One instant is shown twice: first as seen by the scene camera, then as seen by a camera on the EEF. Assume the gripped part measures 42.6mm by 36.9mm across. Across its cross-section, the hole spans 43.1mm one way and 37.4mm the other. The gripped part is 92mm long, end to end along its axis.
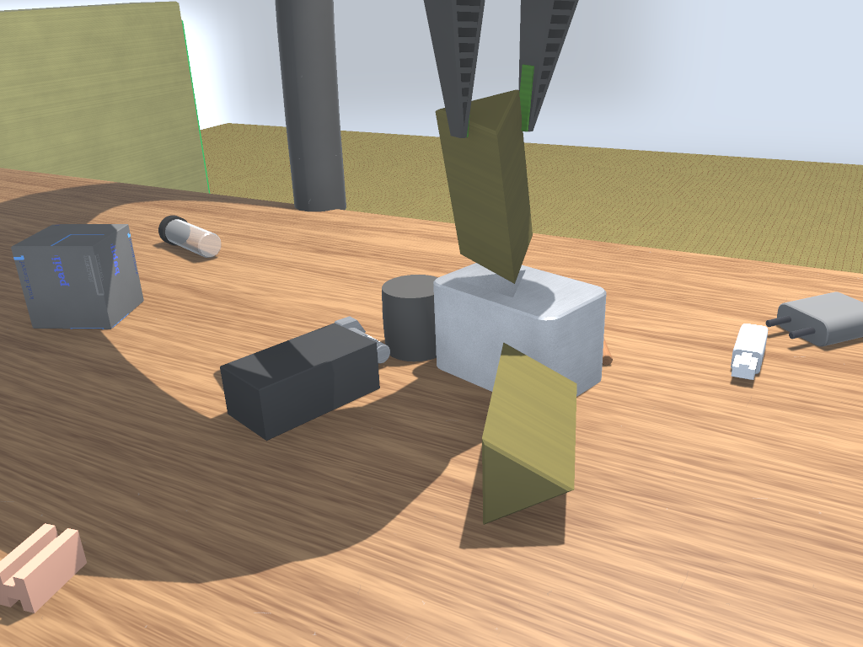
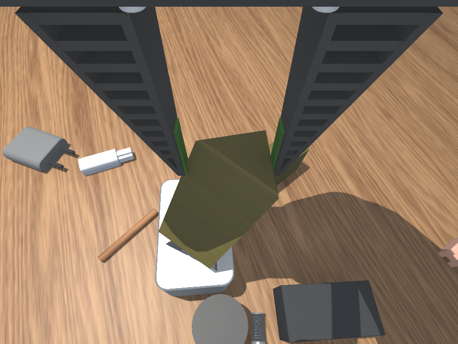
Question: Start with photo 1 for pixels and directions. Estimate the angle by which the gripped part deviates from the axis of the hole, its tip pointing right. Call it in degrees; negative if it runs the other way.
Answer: 6
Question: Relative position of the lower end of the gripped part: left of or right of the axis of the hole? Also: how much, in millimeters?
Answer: right, 3 mm
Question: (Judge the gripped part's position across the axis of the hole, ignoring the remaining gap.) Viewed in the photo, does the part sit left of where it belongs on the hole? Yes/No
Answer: No
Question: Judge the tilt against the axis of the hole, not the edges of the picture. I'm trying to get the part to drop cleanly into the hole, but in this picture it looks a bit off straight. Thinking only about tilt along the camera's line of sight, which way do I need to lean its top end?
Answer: Away from the camera
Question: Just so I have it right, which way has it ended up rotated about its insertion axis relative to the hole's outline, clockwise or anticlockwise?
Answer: Clockwise
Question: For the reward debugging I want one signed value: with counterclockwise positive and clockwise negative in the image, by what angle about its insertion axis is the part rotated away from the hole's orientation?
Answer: -5°
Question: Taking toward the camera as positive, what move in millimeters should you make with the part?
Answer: 3 mm
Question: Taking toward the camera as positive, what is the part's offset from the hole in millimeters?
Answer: -3 mm
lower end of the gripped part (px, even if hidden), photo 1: [502, 258]
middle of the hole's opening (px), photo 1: [497, 281]
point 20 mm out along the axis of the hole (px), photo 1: [497, 247]
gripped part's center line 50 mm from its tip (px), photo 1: [492, 183]
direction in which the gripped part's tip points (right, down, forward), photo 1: [0.16, 0.72, 0.67]
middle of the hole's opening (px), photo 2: [199, 241]
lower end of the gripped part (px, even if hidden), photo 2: [193, 237]
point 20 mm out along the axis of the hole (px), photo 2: [198, 234]
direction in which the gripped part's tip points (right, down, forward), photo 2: [-0.38, 0.60, 0.71]
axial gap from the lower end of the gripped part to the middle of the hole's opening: 13 mm
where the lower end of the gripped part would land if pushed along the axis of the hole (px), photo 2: [193, 241]
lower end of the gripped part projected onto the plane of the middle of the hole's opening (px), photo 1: [502, 280]
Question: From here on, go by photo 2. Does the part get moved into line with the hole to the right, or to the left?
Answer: right
